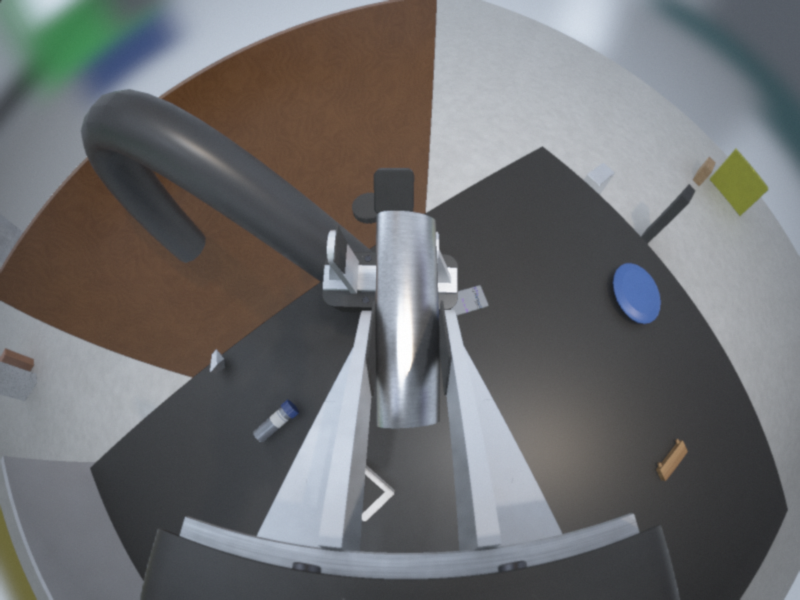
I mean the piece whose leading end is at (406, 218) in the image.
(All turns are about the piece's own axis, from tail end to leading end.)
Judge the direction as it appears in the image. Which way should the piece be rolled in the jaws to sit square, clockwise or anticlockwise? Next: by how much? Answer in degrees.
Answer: Anticlockwise, 22°
